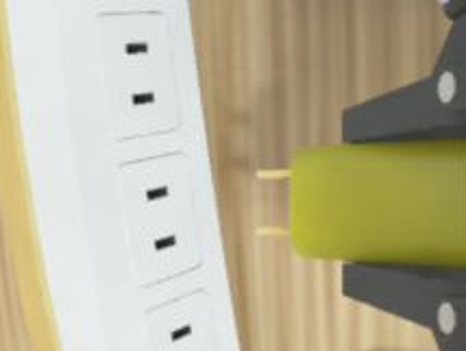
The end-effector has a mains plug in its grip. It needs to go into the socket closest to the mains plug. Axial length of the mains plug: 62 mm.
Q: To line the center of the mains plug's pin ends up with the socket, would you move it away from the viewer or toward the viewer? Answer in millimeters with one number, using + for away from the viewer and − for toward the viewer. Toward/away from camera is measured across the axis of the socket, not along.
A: -3.2

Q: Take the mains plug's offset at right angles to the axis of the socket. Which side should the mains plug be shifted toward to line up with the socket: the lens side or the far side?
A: the lens side

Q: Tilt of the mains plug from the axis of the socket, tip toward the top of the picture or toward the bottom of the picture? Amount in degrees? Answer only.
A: up, 1°

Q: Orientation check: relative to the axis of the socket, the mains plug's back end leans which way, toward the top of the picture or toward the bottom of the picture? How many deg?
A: down, 1°

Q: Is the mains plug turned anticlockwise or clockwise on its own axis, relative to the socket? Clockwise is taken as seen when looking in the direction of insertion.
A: clockwise

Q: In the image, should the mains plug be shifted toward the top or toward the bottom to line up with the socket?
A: Toward the bottom

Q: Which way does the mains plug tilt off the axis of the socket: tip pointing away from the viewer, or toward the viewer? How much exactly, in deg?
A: away, 9°

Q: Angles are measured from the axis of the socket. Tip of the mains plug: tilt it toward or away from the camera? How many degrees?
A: Toward, 9°
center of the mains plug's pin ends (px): (266,202)
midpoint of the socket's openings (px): (161,218)
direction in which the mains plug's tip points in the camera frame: [-0.74, 0.00, 0.67]
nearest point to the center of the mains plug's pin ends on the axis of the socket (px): (257,216)
